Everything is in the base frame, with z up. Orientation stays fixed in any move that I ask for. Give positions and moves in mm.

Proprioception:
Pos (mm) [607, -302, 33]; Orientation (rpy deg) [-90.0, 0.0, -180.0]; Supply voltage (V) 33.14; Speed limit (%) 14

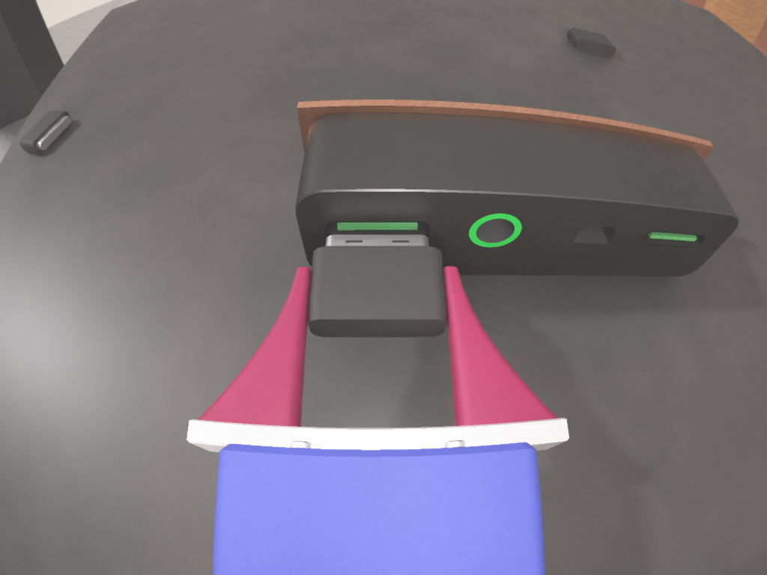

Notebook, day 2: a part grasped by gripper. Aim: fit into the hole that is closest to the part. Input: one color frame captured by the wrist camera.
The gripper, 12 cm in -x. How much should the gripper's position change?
[-120, 0, 0]
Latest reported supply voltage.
33.14 V
